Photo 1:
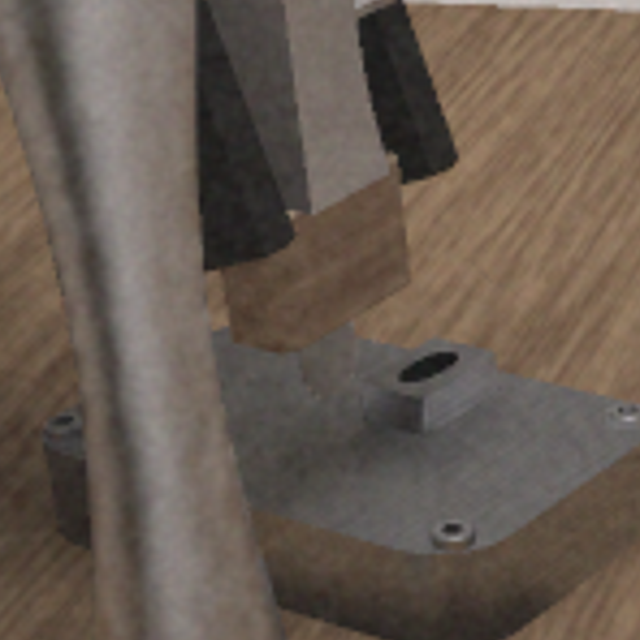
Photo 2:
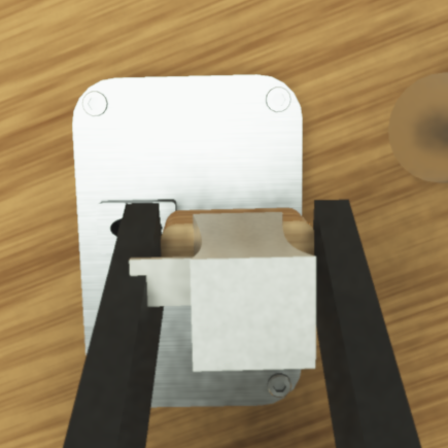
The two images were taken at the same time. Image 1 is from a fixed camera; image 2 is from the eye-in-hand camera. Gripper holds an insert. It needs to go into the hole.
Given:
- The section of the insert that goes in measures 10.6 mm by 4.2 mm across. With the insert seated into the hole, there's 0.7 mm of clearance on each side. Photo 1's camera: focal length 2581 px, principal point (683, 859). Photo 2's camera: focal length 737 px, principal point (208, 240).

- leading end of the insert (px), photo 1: (333, 388)
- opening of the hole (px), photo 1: (428, 367)
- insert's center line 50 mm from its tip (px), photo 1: (284, 23)
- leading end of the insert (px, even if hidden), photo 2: (231, 227)
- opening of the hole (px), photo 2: (136, 228)
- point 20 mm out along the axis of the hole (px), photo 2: (125, 244)
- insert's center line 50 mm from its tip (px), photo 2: (245, 281)
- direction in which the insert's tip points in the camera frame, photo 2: [-0.01, -0.19, 0.98]
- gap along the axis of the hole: 5.4 mm
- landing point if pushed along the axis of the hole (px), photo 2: (231, 223)
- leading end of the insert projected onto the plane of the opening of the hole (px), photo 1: (337, 425)
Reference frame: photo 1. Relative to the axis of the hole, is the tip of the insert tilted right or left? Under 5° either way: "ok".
ok
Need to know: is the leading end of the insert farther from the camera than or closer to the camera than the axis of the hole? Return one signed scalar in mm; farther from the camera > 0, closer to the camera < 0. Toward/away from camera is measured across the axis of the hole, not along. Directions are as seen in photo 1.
-17.1
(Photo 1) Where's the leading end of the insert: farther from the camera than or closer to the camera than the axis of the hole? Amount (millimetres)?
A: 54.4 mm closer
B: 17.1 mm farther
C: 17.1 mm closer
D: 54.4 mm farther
C
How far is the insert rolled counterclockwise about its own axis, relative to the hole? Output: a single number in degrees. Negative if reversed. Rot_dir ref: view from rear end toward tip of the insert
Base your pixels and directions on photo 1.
0
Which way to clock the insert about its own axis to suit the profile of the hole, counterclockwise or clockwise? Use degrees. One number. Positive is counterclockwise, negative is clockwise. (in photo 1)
0
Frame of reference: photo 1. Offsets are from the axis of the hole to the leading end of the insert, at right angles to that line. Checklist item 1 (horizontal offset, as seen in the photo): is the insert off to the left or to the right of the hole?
Left
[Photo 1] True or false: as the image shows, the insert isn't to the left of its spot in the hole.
False
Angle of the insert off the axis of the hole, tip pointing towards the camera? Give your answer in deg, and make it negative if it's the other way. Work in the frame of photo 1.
-1
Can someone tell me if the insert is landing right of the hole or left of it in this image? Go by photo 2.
It's landing right of it.
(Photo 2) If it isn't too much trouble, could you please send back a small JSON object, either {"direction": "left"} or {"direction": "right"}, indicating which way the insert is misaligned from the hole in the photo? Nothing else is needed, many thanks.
{"direction": "right"}
